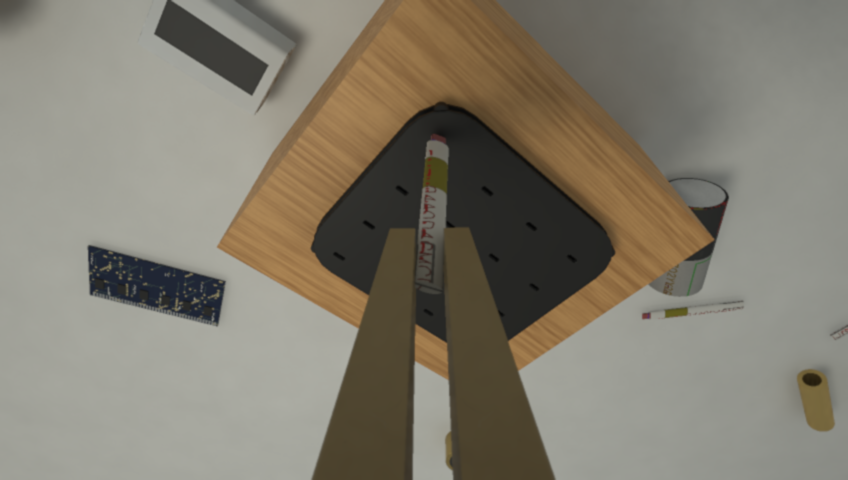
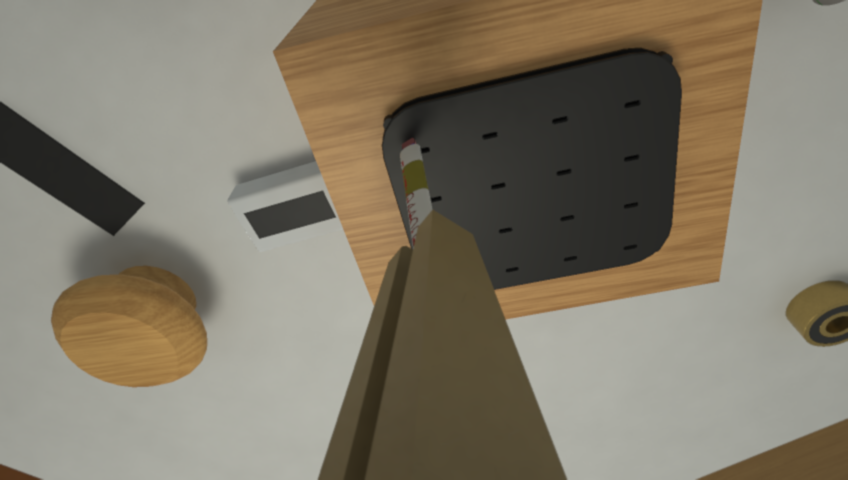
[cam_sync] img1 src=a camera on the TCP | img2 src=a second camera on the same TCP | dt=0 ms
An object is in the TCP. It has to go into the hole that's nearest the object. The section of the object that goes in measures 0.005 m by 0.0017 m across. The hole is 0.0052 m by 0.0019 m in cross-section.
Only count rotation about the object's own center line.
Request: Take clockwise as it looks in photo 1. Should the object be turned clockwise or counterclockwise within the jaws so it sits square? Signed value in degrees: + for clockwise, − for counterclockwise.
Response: -23
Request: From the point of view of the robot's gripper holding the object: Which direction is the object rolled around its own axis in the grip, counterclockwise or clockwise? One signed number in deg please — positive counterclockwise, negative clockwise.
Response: -23
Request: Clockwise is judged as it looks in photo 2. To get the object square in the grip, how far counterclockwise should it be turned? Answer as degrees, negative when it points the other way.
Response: 23
